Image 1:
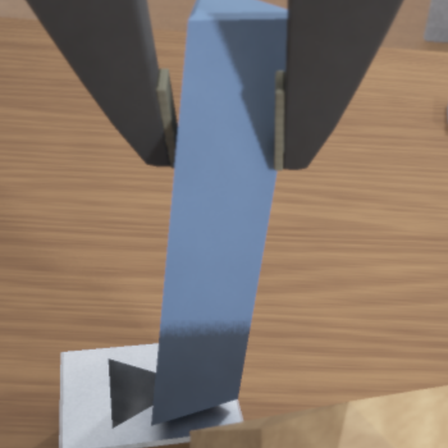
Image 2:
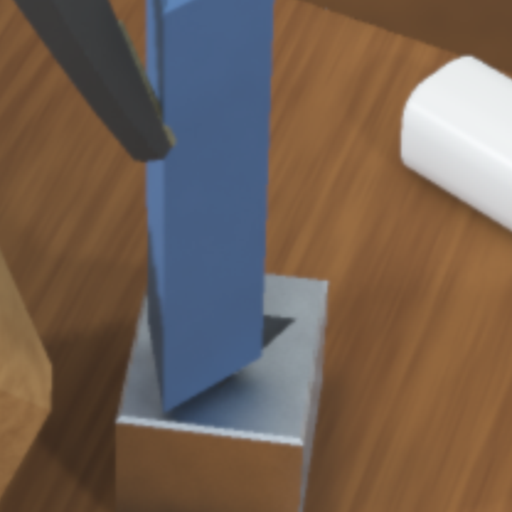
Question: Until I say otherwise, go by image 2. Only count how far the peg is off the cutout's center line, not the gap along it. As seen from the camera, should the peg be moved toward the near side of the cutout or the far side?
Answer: far

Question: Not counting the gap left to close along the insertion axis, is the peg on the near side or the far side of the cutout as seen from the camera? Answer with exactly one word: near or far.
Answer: near

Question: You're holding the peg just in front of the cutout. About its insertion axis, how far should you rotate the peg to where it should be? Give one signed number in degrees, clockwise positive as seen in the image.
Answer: -14.2°

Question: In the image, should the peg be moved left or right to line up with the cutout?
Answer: Right

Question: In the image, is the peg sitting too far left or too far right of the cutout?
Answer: Left

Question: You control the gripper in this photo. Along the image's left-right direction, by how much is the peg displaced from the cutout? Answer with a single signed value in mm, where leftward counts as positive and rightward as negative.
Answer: +7.9 mm

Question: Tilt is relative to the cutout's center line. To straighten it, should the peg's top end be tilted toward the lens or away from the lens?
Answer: Away from the lens, 3.1 degrees.

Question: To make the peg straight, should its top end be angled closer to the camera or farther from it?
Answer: It should be angled farther from the camera.
